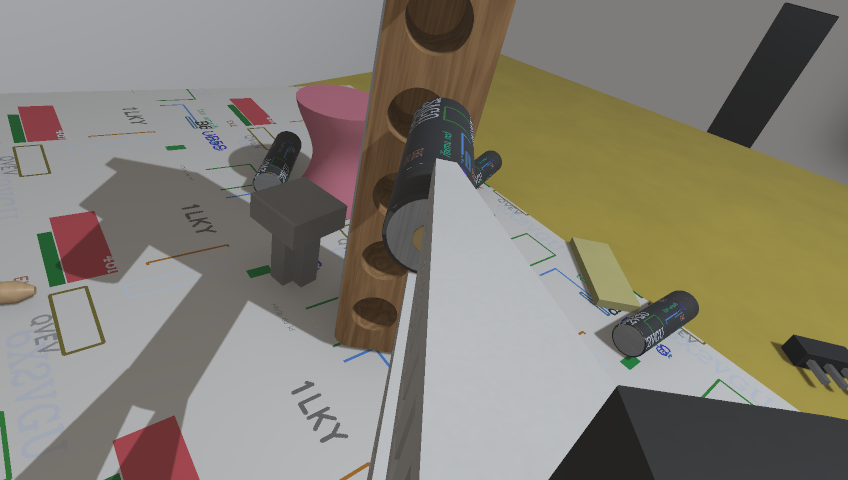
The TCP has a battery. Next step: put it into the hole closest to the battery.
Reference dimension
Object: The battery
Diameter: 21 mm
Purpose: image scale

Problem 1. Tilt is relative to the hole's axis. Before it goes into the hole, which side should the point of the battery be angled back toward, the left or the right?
It should be angled back toward the left.
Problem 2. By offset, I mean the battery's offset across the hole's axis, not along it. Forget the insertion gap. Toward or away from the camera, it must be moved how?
Toward the camera
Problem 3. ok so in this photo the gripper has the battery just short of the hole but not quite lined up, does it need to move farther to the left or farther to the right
farther to the left
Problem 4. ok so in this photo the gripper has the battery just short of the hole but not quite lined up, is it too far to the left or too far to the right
too far to the right
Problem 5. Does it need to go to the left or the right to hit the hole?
left
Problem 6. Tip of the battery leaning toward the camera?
No
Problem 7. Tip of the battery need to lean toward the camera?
Yes
